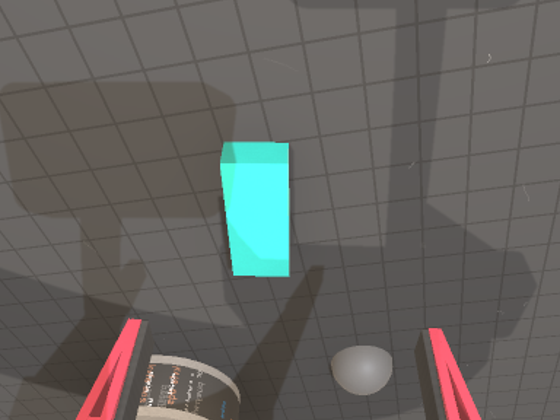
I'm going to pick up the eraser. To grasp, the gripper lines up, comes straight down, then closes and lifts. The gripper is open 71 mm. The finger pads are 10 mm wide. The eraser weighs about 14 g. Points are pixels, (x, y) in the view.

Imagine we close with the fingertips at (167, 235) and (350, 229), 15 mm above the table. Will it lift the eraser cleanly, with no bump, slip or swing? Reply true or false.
false
